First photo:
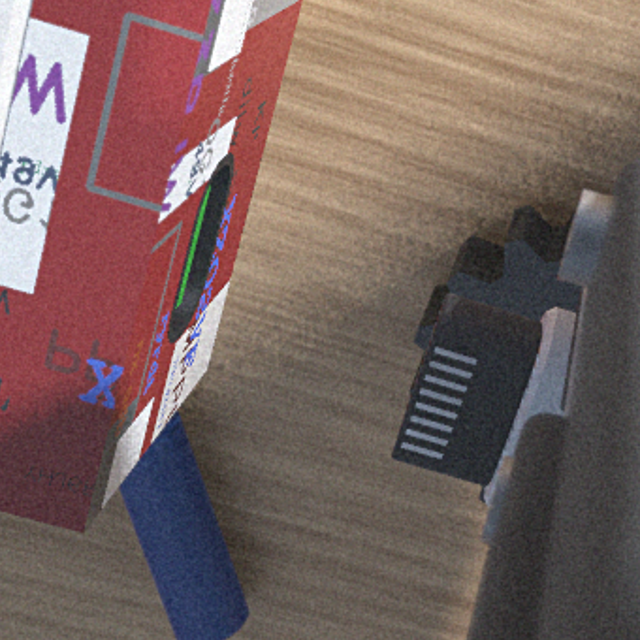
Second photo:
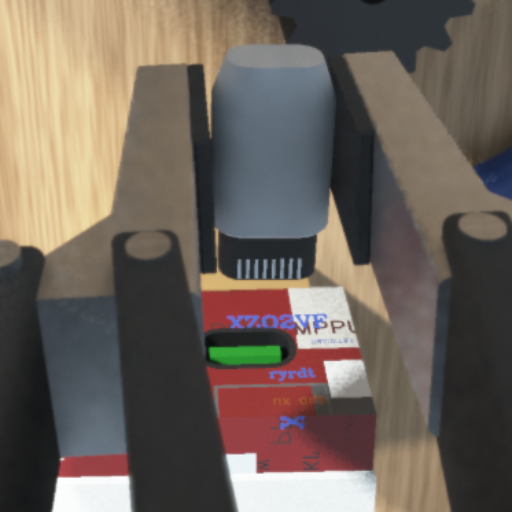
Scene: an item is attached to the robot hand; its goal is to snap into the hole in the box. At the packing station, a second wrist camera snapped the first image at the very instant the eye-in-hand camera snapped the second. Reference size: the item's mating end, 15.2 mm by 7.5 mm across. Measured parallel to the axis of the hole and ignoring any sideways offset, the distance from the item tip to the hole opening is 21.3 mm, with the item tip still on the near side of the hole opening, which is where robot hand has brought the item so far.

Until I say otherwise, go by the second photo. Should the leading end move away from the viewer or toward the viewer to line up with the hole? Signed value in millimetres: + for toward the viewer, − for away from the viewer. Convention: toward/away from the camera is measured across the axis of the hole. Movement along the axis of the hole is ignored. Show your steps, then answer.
The second photo: leading end at [266, 266], hole at [244, 347]
The first photo: leading end at [418, 375], hole at [201, 248]
Let g be the gap along the axis, d the offset away from the second photo's camera, and s the offset to the right in the second photo
s ≈ 3.4 mm
In the second photo it looks 12.1 mm out along the axis: 0.75 g + 0.67 d - 0.01 s = 12.1
In the first photo it looks 20.0 mm out along the axis: 0.98 g + 0.19 d + 0.07 s = 20.0
Solving: g = 21.3 mm, d = -5.7 mm
Answer: -5.7

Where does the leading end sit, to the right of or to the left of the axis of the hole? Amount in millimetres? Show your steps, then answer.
Leading end at [266, 266], hole at [244, 347]
Gap along the axis ≈ 21.3 mm
Pushed straight in, it lands at [265, 372]
Its miss has a component of 20.5 px to the right
Scale that way ≈ 5.94 px/mm
Offset = 20.5 / 5.94 = 3.5 mm
Answer: Right, 3.5 mm

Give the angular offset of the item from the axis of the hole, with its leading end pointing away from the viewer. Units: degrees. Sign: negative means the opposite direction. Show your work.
Leading end at [266, 266]
30 mm back along its center line: [273, 92]
If it were straight, that would be at [267, 94]
The difference has a component of 3.0 px away from the viewer
At about 3.07 px/mm, that's 3.0 / 3.07 = 1.0 mm
Its back end leans asin(1.0 / 30) = 2° that way, so its leading end points toward the viewer
Answer: -2

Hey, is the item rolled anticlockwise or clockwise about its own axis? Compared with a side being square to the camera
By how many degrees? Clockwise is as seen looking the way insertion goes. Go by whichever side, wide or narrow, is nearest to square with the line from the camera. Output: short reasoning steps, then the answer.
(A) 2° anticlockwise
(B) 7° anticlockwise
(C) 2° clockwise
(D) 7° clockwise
Across its leading end, its midline runs from [217, 266] to [314, 266]
Square to the camera, that would run from [217, 263] to [315, 269]
So it's rolled about 7° anticlockwise
Answer: B

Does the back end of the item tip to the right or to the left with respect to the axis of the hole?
Right

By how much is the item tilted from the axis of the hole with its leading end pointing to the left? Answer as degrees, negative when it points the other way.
+2
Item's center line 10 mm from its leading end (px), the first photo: [530, 409]
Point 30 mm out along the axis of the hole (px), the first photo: [531, 344]
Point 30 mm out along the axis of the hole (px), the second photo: [244, 198]
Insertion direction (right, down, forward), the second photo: [0.03, 0.93, 0.38]
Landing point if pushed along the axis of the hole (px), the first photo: [170, 304]
